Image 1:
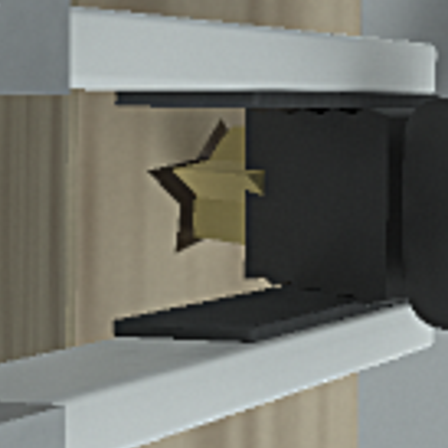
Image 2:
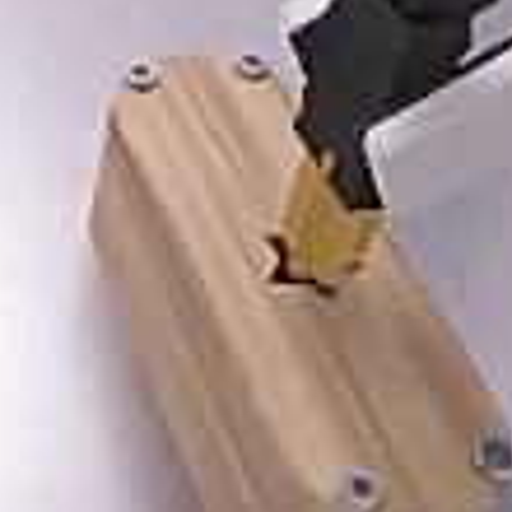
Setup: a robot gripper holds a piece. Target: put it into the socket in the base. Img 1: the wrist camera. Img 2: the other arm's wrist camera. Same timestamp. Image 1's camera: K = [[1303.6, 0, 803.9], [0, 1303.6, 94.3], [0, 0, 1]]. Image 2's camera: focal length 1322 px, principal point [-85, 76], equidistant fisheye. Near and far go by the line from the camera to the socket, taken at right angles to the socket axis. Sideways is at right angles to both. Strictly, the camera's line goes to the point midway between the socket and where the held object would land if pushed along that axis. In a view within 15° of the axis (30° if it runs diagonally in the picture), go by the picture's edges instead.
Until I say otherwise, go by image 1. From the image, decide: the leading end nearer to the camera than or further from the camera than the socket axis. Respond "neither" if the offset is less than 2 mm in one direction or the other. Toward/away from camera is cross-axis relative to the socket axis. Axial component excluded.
neither
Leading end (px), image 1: [218, 184]
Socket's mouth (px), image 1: [220, 191]
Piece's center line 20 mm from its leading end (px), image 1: [317, 194]
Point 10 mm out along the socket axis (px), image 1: [267, 196]
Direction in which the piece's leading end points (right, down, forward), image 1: [-0.72, 0.01, 0.69]
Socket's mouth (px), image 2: [310, 261]
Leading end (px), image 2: [315, 264]
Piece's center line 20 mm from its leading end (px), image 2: [361, 131]
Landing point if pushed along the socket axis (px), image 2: [314, 265]
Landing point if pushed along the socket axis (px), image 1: [218, 184]

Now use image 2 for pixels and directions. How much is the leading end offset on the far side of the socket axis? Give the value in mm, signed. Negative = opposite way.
-0.4

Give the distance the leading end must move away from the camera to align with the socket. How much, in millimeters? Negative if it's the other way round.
0.4
